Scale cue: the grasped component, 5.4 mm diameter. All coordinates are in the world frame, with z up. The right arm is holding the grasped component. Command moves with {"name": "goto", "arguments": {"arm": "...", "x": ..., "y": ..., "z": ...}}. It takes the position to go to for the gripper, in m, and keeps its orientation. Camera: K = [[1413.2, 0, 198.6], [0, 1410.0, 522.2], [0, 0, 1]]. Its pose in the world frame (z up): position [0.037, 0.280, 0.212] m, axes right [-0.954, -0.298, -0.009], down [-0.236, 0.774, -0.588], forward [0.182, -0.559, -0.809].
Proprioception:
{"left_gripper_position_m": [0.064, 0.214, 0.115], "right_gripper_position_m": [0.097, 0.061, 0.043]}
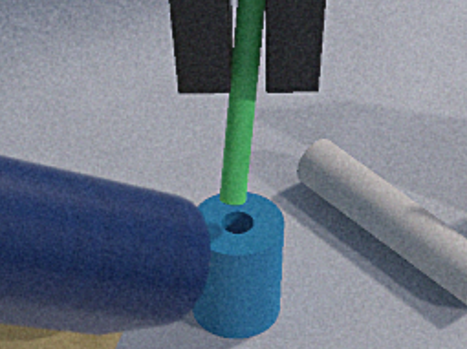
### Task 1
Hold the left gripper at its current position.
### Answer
{"name": "goto", "arguments": {"arm": "left", "x": 0.064, "y": 0.214, "z": 0.115}}
